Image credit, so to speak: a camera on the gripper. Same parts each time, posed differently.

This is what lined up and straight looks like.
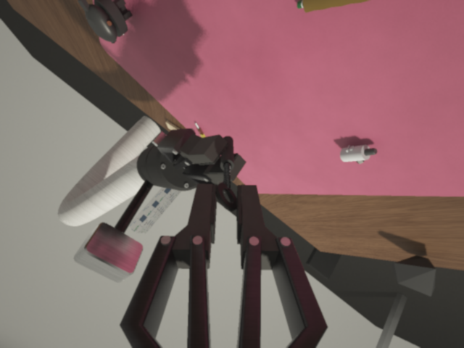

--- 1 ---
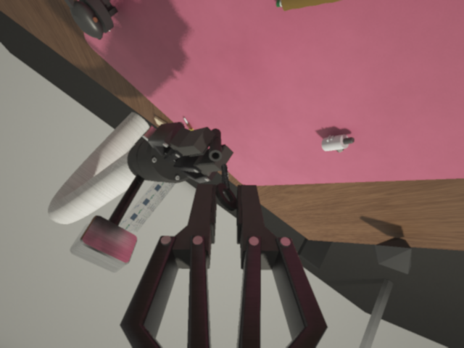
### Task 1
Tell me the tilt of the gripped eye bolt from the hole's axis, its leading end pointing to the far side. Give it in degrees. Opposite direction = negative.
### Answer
+2
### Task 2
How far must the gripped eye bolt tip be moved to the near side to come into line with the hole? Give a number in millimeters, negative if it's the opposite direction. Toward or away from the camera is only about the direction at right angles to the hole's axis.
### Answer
+0.6
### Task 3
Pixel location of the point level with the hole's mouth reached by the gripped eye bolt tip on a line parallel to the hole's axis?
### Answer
(223,156)
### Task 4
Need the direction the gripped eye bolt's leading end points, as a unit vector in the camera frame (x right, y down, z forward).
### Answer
[-0.06, -0.56, 0.83]

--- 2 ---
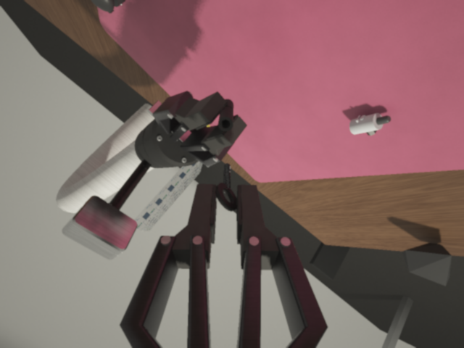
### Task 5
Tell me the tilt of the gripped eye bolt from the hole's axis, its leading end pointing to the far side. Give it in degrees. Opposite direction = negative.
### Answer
0
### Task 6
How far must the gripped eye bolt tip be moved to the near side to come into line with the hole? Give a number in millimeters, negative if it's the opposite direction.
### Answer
+31.5
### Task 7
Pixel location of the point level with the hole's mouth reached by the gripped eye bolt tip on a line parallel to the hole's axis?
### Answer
(227,163)
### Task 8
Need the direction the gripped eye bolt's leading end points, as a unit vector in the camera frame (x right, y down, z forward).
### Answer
[0.00, -0.58, 0.82]

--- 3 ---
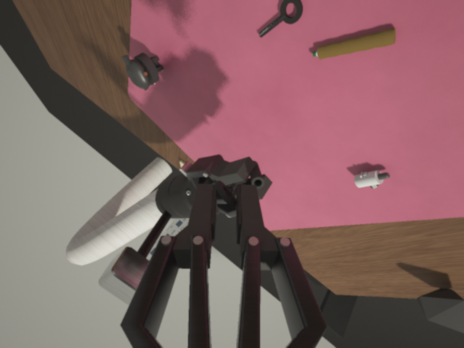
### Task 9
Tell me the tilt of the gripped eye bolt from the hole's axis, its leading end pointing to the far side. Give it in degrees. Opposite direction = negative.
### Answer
+19
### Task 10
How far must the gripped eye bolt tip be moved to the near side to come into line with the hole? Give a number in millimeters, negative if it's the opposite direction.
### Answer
-5.3
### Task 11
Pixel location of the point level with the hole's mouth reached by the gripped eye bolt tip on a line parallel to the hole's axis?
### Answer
(233,181)
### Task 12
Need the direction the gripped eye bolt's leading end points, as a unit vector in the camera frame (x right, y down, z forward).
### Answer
[0.14, -0.10, 0.98]

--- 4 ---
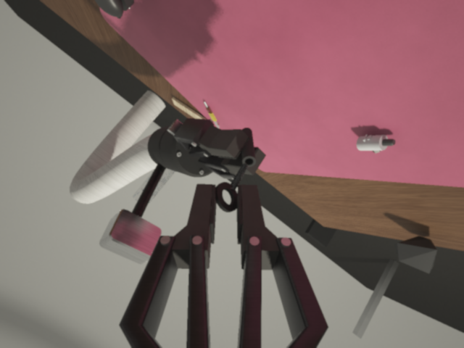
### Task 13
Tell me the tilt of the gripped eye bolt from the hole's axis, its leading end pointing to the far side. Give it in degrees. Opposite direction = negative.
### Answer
+8
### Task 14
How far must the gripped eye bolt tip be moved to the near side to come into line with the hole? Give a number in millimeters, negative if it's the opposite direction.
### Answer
-1.0
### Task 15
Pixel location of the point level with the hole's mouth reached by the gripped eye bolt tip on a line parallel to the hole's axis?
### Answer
(244,161)
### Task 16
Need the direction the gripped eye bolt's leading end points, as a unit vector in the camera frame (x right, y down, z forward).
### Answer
[0.36, -0.57, 0.74]
